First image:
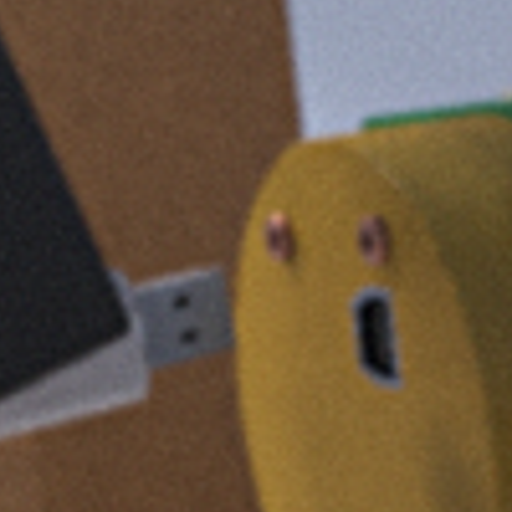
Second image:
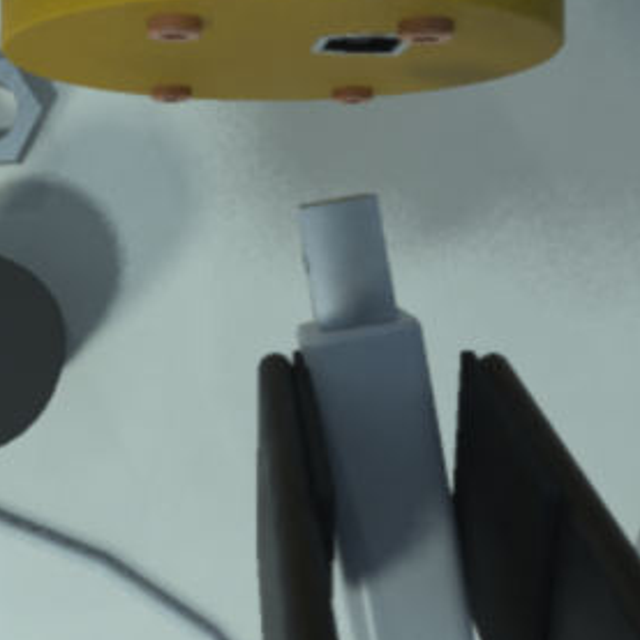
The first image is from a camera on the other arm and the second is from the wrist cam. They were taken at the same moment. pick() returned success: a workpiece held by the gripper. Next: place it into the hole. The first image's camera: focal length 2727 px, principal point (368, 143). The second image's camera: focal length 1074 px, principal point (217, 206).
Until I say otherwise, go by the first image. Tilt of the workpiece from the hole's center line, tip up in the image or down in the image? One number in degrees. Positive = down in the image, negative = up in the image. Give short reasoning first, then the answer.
Tip at (212, 308)
10 mm back along its center line: (130, 330)
If it were straight, that would be at (121, 323)
The difference has a component of 7.8 px down in the image
At about 9.98 px/mm, that's 7.8 / 9.98 = 0.8 mm
Its tail end leans asin(0.8 / 10) = 5° that way, so its tip points up in the image
Final answer: -5
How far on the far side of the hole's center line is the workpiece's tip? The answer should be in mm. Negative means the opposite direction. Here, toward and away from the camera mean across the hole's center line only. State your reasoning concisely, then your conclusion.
The first image: tip at (212, 308), hole at (375, 336)
The second image: tip at (333, 199), hole at (362, 44)
Let g be the gap along the axis, d the offset away from the first image's camera, and s the offset downward in the first image
s ≈ -5.6 mm
In the first image it looks 15.9 mm out along the axis: 0.9 g + 0.43 d = 15.9
In the second image it looks -2.9 mm across the axis (right is positive): -1.0 d - 0.08 s = -2.9
Solving: g = 16.1 mm, d = 3.3 mm
Final answer: 3.3
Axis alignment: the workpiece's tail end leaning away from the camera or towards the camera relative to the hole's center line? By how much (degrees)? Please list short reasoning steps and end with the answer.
If it were straight, the workpiece would be seen about 67° from end-on
It's seen about 58° from end-on
Its tail end leans 67 - 58 = 9° towards the camera, so its tip points away from the camera
Final answer: Towards, 9°
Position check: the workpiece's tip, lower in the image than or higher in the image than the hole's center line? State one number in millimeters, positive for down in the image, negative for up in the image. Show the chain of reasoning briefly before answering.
Tip at (212, 308), hole at (375, 336)
Gap along the axis ≈ 16.1 mm
Pushed straight in, it lands at (352, 285)
Its miss has a component of 54.1 px up in the image
Scale that way ≈ 9.61 px/mm
Offset = 54.1 / 9.61 = 5.6 mm
Final answer: -5.6
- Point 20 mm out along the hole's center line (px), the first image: (198, 367)
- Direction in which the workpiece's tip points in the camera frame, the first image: [0.79, -0.18, 0.59]
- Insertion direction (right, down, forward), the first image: [0.89, -0.12, 0.44]
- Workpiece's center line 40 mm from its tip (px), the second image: (404, 606)
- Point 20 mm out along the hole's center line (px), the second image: (363, 240)
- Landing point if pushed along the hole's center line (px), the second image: (332, 33)
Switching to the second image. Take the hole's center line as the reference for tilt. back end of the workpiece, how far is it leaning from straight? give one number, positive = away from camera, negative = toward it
+5°
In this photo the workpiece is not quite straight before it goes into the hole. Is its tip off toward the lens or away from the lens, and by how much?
Toward the lens, 5°
